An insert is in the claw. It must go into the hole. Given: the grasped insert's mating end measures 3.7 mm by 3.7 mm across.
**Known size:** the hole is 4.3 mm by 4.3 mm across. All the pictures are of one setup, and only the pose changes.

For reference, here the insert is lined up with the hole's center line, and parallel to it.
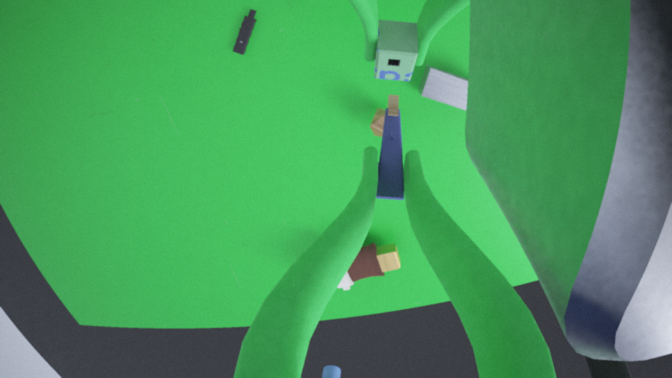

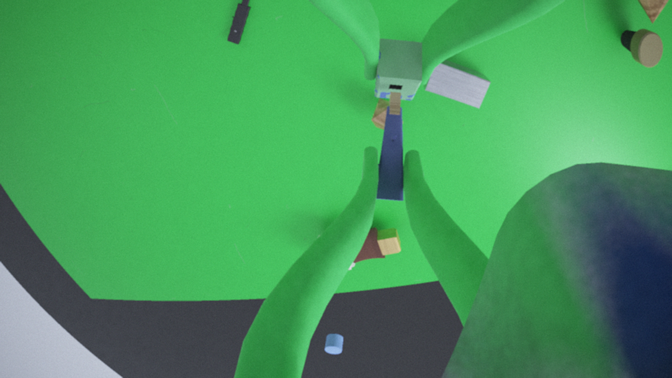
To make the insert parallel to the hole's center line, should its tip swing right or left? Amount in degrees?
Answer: 0 degrees

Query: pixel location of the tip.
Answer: (395, 93)

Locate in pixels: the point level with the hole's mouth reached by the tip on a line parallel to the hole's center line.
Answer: (395, 87)

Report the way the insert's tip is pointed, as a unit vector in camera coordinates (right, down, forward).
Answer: [0.09, -0.99, 0.05]
